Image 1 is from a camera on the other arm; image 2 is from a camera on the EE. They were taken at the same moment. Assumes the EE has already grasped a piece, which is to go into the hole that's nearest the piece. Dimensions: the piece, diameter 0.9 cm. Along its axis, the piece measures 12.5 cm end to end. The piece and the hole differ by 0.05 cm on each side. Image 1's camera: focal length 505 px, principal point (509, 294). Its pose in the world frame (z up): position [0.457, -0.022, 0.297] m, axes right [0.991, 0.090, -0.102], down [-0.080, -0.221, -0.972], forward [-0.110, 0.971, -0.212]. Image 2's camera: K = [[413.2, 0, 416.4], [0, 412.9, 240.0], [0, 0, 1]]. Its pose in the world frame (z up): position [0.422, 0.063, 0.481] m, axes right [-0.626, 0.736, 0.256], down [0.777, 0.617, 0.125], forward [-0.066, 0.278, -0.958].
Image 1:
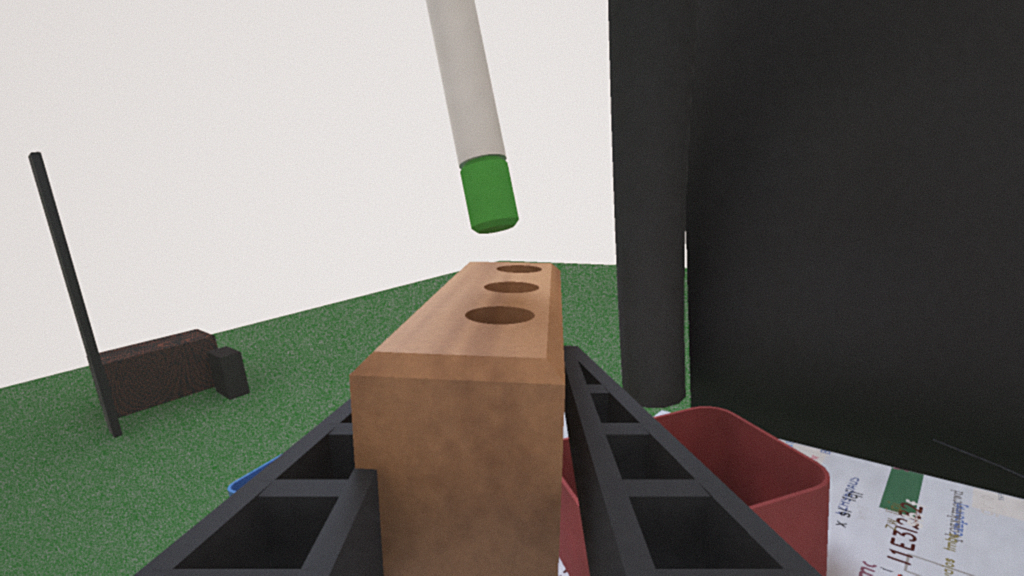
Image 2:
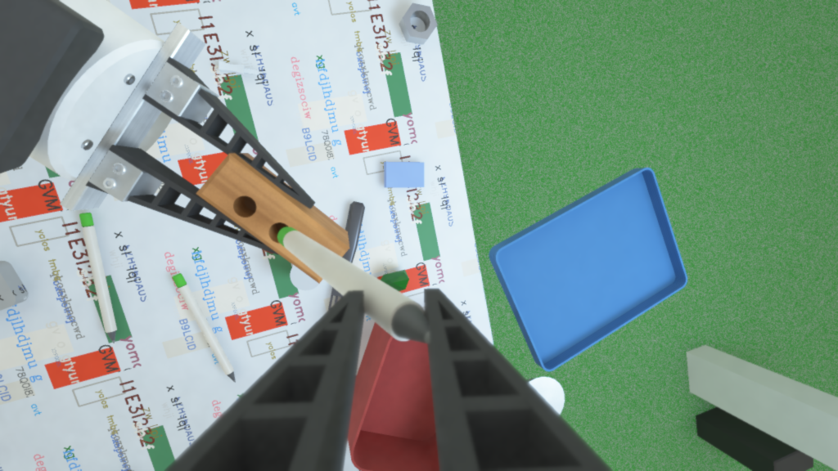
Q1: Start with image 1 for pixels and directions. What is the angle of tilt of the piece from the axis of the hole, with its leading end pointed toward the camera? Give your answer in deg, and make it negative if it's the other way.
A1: +15.0
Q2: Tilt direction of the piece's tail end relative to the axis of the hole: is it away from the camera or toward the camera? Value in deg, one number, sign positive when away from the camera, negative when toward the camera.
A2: +15.0
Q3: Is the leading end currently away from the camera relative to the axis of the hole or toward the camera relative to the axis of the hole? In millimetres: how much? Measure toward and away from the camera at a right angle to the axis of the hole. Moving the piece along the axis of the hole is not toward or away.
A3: 3.5 mm away
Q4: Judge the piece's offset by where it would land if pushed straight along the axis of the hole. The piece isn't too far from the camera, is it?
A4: Yes, it is.
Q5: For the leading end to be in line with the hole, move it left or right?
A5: Right
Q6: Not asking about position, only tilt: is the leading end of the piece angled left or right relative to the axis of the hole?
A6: Right
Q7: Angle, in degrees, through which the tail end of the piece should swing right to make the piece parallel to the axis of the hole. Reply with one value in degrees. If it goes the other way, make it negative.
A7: +11.8
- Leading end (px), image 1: (496, 229)
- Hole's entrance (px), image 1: (511, 287)
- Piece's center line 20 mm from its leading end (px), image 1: (474, 123)
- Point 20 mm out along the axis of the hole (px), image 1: (512, 173)
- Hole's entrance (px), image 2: (279, 232)
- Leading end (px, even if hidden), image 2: (287, 236)
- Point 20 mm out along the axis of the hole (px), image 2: (273, 242)
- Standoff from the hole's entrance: 10.0 mm
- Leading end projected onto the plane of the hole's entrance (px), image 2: (289, 232)
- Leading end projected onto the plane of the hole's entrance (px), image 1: (496, 283)
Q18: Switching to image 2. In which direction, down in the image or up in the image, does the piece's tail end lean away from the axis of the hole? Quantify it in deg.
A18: 1.0° up
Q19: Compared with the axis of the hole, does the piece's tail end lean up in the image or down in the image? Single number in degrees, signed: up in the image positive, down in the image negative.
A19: +1.0
